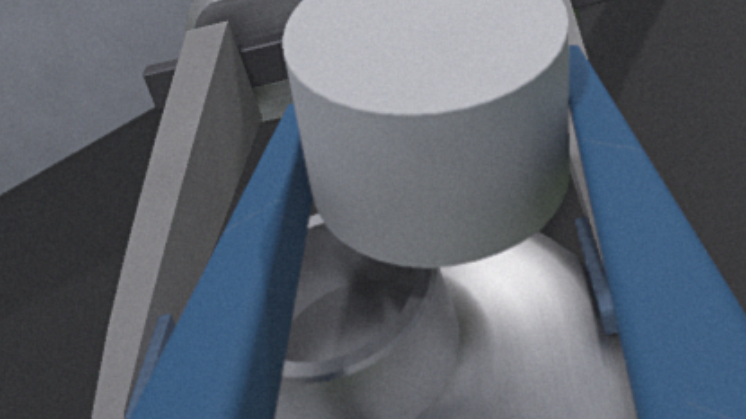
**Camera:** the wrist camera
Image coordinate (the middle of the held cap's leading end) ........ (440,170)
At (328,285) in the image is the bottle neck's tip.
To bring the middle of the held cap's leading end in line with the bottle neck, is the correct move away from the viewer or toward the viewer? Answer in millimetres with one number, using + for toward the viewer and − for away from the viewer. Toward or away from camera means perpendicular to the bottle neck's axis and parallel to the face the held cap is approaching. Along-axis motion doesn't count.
3.2
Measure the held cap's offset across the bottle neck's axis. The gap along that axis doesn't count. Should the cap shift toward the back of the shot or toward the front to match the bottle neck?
Toward the front
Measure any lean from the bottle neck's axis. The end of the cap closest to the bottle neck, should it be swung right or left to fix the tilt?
It should be swung right.
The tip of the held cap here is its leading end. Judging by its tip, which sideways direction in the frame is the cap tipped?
Left
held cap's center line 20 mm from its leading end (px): (427,50)
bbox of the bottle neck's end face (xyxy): [226, 207, 431, 376]
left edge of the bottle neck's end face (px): (227,326)
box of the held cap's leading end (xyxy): [313, 91, 569, 269]
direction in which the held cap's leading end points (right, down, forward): [0.08, 0.83, 0.55]
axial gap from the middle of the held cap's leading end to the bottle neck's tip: 8.6 mm
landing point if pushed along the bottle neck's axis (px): (454,215)
